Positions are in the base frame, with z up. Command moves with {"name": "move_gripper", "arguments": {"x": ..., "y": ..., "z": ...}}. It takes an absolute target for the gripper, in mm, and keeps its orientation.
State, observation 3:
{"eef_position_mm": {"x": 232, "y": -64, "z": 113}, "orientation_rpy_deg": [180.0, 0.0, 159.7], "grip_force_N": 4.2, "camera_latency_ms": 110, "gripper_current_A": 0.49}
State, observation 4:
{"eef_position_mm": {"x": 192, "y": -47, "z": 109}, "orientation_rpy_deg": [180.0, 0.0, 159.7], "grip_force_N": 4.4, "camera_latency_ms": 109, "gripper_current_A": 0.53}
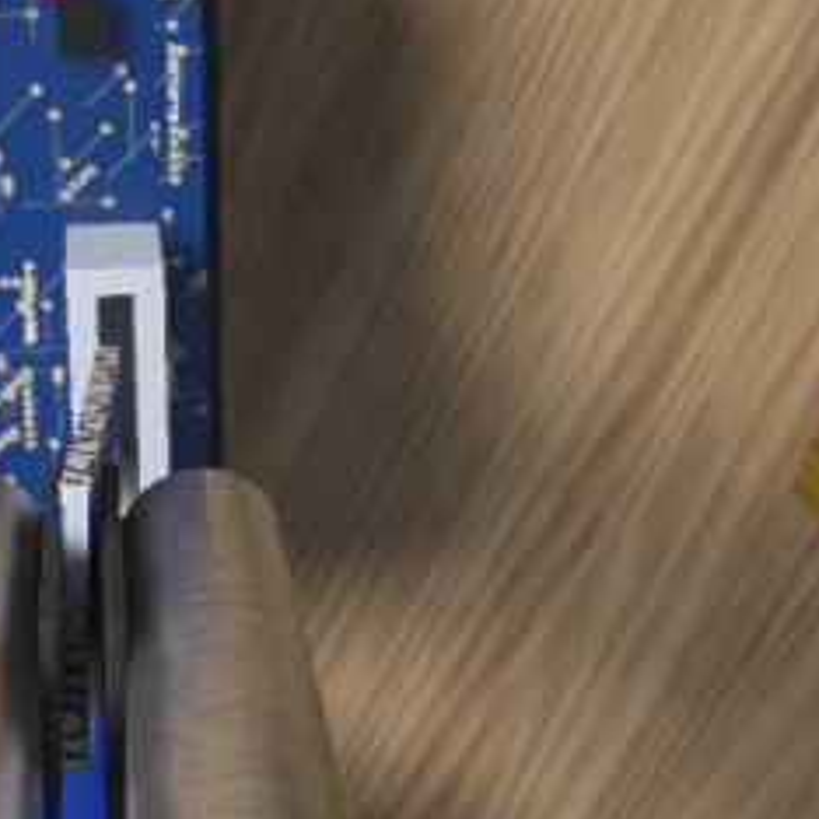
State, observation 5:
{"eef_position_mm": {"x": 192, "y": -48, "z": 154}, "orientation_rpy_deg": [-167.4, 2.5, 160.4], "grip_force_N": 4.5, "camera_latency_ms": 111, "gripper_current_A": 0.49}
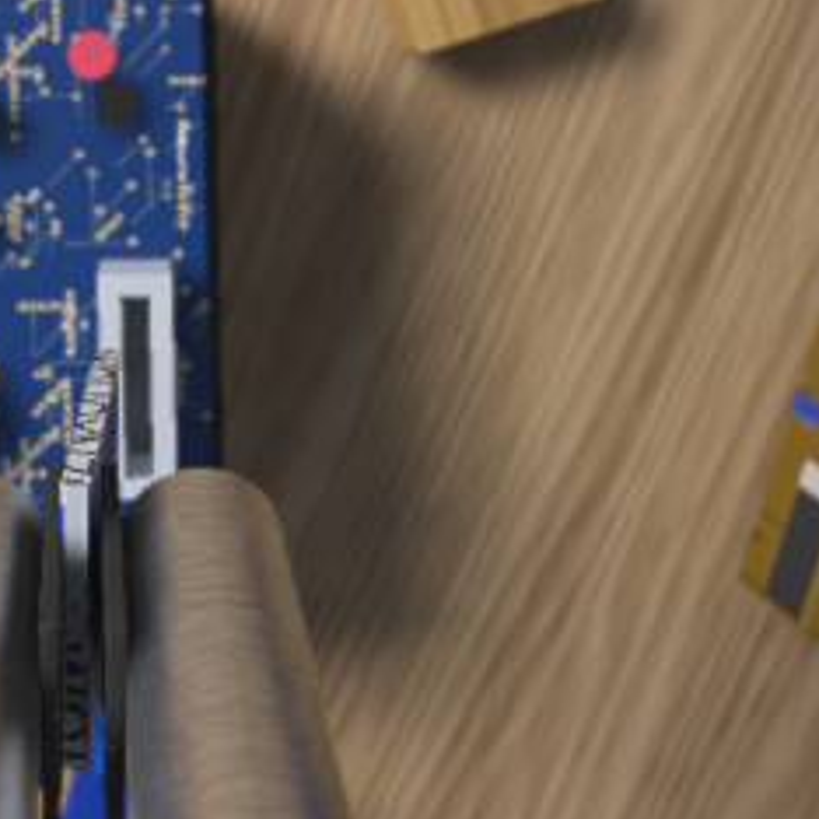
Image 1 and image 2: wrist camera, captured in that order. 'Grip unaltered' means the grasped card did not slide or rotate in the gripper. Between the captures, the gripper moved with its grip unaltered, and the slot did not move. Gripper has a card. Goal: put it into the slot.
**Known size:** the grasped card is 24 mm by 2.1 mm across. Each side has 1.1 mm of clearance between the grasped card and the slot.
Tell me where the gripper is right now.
{"x": 192, "y": -48, "z": 154}

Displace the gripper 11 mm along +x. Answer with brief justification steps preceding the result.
Now at {"x": 192, "y": -48, "z": 154}
Move by {"x": 11, "y": 0, "z": 0}
x: 192 + 11 = 203
y: -48 + 0 = -48
z: 154 + 0 = 154
Answer: {"name": "move_gripper", "arguments": {"x": 203, "y": -48, "z": 154}}
